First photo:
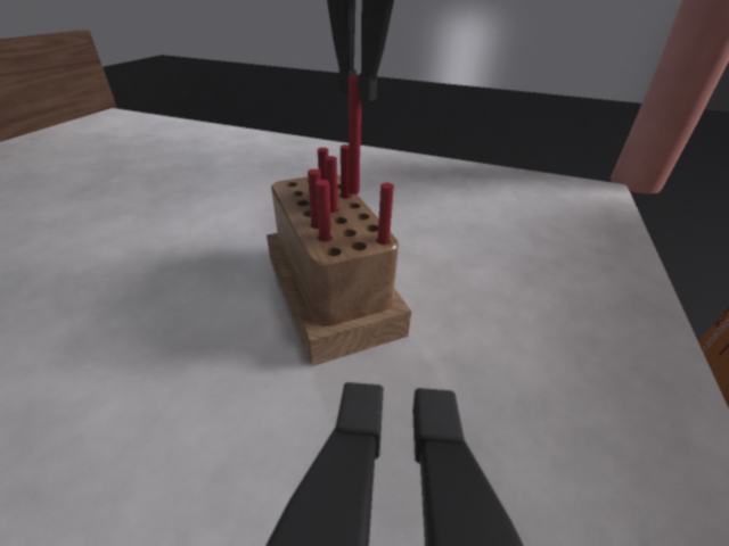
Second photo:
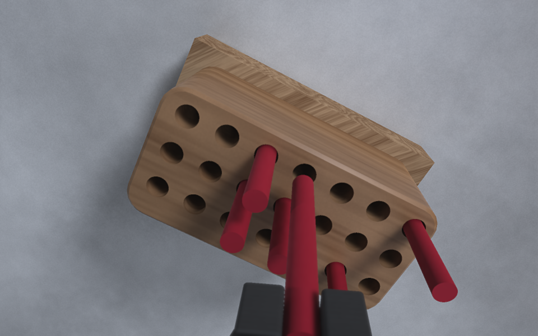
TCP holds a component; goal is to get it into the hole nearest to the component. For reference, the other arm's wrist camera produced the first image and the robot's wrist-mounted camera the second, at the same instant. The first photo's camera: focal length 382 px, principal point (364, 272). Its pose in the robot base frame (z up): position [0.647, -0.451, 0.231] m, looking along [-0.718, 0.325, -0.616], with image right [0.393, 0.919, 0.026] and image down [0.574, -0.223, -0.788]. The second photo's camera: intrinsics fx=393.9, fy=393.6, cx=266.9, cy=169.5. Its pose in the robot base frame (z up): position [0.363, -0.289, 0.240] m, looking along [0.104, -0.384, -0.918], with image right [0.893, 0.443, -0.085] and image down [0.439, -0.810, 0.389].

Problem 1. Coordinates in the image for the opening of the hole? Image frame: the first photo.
(354, 205)
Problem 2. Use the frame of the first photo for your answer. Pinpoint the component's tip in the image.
(354, 192)
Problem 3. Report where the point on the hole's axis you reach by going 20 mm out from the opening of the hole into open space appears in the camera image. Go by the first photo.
(354, 182)
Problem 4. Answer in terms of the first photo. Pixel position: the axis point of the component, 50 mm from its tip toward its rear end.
(354, 126)
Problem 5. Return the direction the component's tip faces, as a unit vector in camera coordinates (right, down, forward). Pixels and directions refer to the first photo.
[-0.02, 0.79, 0.61]
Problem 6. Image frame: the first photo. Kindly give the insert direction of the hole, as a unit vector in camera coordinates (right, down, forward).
[-0.03, 0.79, 0.62]
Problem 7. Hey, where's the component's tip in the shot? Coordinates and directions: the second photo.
(302, 184)
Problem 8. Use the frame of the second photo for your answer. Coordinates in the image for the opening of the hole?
(304, 174)
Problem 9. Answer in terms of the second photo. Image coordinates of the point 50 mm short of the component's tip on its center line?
(302, 259)
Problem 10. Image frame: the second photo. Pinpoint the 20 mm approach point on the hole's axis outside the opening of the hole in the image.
(304, 195)
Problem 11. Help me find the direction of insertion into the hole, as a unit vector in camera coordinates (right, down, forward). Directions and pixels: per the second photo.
[0.08, -0.39, 0.92]
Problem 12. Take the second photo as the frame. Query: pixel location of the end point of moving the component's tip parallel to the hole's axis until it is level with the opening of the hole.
(303, 173)
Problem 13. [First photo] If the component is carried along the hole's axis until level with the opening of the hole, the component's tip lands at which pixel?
(354, 205)
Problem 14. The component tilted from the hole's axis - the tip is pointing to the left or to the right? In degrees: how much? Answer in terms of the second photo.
Right, 0.2°
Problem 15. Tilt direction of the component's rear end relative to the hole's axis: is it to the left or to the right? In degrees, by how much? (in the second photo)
Left, 0.2°
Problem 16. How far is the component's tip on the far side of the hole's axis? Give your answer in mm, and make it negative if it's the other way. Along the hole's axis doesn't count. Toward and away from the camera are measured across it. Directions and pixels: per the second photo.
-0.6
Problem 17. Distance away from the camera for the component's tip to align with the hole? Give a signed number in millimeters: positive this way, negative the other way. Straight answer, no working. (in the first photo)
-0.8
